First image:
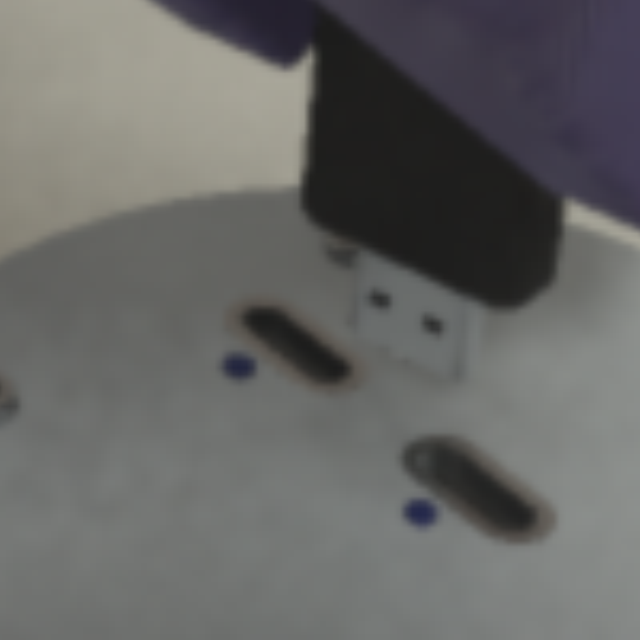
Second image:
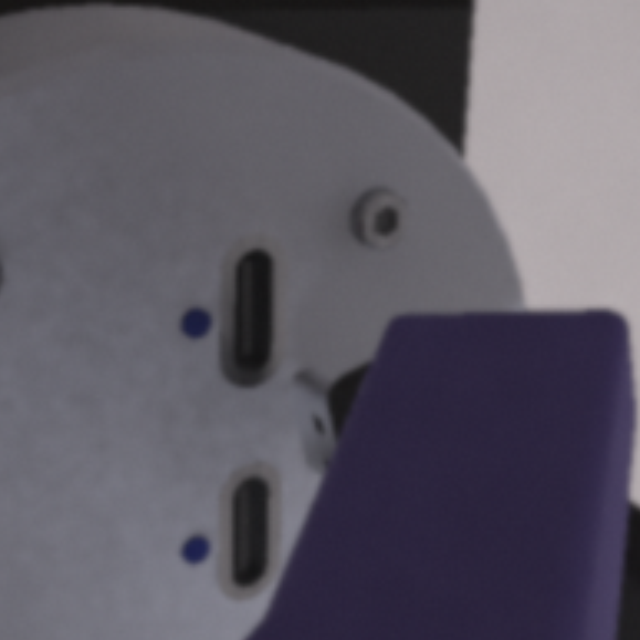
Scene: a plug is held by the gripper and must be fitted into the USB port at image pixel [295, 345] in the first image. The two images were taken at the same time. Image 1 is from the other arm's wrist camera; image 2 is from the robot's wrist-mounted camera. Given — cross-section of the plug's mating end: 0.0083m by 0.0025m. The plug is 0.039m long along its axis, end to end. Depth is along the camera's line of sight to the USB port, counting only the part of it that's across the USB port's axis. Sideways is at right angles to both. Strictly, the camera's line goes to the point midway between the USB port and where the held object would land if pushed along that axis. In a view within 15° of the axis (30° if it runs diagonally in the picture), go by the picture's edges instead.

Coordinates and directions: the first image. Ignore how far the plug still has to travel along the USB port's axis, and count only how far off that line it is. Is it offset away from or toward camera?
Toward

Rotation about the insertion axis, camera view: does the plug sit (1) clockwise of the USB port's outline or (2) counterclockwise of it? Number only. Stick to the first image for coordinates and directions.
2

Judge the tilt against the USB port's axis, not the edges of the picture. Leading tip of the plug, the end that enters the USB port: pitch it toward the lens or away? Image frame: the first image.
Toward the lens

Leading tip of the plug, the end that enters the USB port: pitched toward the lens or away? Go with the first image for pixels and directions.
Away

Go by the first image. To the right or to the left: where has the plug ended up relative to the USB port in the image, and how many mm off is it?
To the right, 6.8 mm

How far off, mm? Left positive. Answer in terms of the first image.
-6.8 mm
